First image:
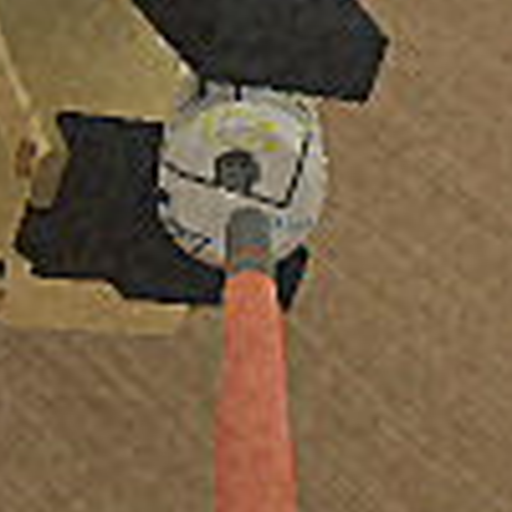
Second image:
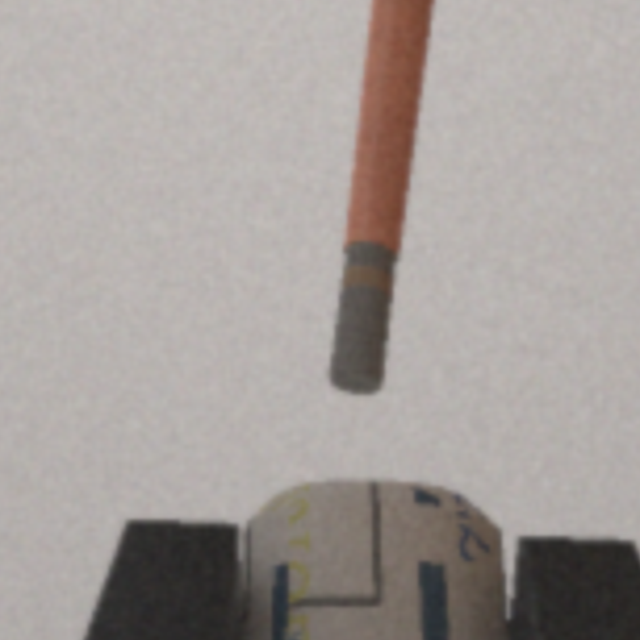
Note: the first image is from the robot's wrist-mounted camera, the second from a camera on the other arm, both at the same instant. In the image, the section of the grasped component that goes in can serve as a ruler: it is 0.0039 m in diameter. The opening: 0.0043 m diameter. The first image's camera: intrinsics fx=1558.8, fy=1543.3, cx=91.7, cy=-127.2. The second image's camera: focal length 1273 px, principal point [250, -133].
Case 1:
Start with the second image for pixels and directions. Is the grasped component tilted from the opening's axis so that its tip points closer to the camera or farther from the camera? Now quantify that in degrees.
closer, 3 degrees

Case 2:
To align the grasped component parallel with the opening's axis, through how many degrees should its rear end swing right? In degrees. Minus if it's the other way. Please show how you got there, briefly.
Tip at [355, 383]
30 mm back along its center line: [397, 45]
If it were straight, that would be at [348, 34]
The difference has a component of 49.2 px right
At about 11.56 px/mm, that's 49.2 / 11.56 = 4.3 mm
Its rear end leans asin(4.3 / 30) = 8° that way, so its tip points left
So: -8

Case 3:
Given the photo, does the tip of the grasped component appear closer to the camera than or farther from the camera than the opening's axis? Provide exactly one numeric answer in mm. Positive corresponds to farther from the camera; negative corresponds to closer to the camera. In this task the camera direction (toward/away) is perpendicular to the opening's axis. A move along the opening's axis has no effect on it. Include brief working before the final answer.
The second image: tip at [355, 383], opening at [343, 501]
The first image: tip at [249, 224], opening at [236, 172]
Let g be the gap along the axis, d the offset away from the second image's camera, and s the offset to the right in the second image
s ≈ 0.9 mm
In the second image it looks 7.5 mm out along the axis: 0.96 g - 0.26 d = 7.5
In the first image it looks 1.0 mm across the axis (right is positive): 0.94 d - 0.35 s = 1.0
Solving: g = 8.2 mm, d = 1.4 mm
So: 1.4

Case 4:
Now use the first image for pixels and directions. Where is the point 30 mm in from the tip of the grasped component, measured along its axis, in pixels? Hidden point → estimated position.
[252, 466]

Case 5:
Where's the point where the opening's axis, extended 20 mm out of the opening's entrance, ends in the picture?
[237, 271]

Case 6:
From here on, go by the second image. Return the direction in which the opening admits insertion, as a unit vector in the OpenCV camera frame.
[-0.03, 0.74, -0.67]

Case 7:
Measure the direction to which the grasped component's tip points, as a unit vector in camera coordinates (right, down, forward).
[-0.18, 0.71, -0.68]

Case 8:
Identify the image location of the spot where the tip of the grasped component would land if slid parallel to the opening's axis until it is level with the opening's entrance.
[357, 508]

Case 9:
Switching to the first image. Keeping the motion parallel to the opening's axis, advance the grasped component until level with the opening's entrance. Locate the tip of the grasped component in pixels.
[247, 187]
